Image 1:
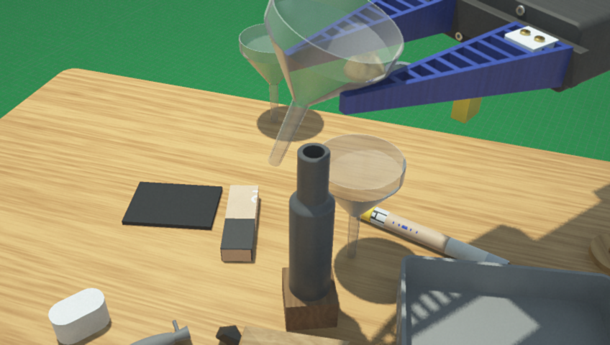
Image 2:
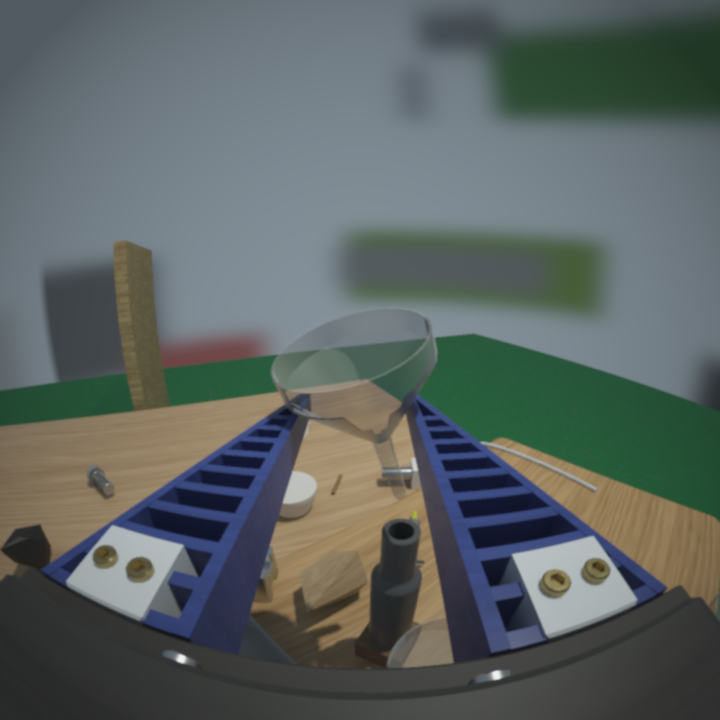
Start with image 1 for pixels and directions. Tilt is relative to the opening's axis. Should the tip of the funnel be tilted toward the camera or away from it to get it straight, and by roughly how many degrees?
Toward the camera, 6°

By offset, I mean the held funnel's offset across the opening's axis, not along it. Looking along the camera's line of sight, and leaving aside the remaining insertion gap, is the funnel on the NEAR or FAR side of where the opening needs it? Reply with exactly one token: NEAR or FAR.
NEAR

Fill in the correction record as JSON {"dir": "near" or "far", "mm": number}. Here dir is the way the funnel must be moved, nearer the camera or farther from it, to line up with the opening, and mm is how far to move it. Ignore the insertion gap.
{"dir": "far", "mm": 12.0}

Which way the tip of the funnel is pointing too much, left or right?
It points too much to the left.

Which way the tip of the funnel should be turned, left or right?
It should be turned to the right.

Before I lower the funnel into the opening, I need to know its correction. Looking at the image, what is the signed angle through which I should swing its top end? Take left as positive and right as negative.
19°

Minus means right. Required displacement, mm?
-20.2 mm

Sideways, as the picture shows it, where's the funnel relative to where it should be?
Too far left
